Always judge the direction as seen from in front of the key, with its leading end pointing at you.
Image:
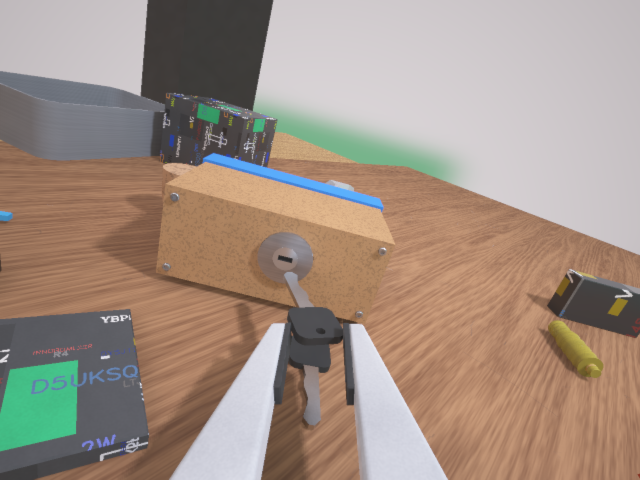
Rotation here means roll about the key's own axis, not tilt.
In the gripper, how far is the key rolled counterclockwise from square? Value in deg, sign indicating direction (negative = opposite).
14
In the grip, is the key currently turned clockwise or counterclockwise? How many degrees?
14 degrees counterclockwise
